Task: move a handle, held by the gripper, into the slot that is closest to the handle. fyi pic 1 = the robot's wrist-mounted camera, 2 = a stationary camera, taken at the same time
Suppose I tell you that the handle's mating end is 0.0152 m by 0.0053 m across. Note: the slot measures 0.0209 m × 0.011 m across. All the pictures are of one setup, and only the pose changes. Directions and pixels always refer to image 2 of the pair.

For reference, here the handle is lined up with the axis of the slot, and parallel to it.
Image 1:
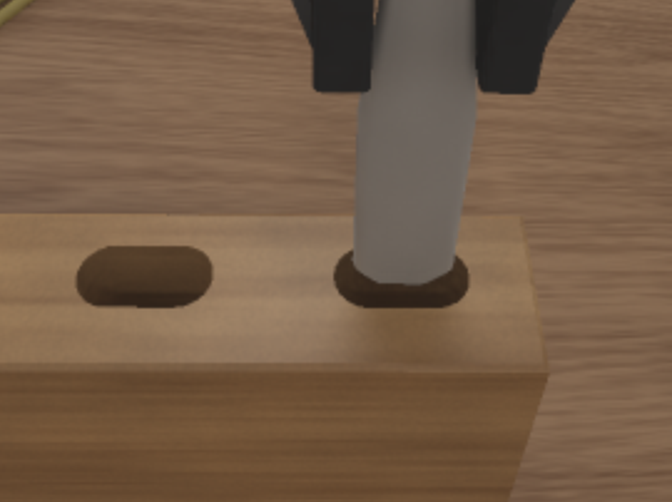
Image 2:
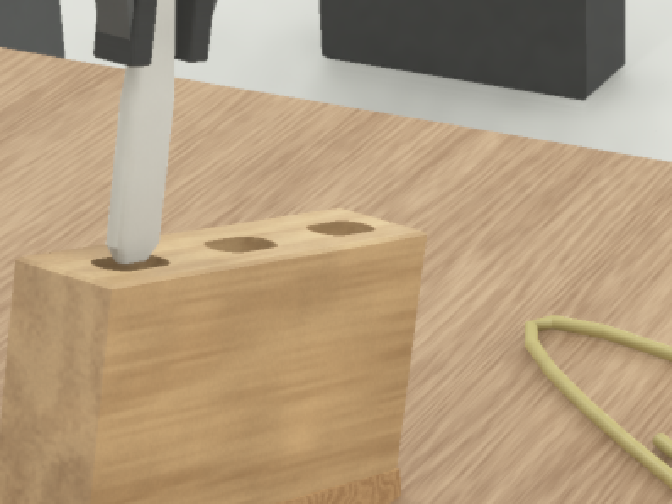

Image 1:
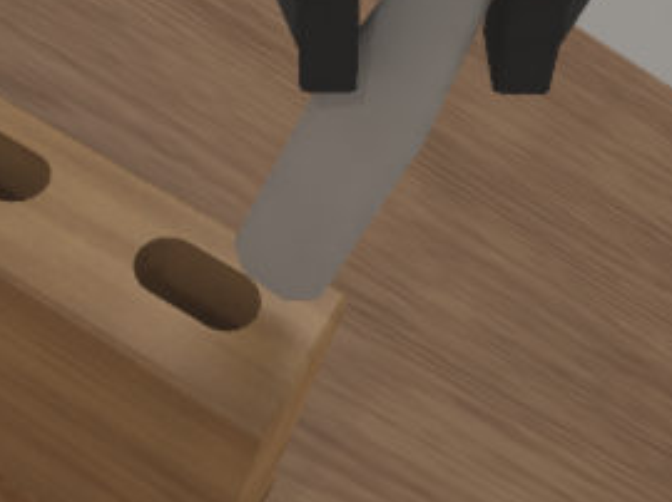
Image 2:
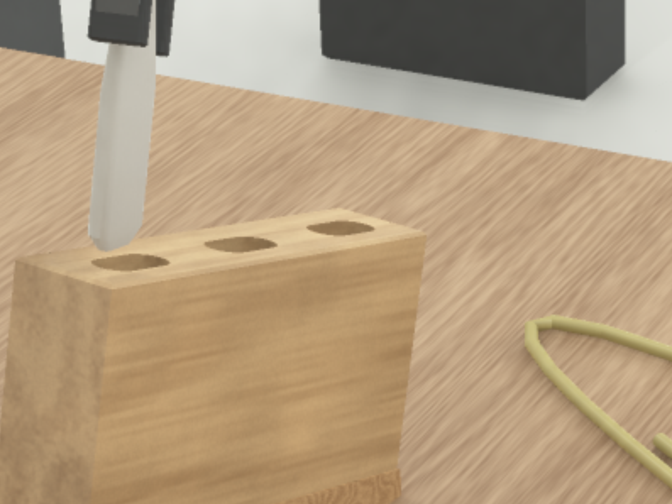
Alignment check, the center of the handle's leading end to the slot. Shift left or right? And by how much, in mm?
4 mm right
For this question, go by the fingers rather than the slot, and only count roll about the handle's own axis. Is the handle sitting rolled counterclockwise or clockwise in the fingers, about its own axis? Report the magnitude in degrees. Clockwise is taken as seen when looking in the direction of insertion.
25 degrees clockwise
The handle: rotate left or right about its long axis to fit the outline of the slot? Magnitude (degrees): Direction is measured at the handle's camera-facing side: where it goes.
1 degree left
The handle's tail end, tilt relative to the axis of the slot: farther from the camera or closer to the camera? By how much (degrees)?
10 degrees closer
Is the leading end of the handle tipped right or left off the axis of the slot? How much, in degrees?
0 degrees
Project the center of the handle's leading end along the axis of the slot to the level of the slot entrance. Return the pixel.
[111, 270]
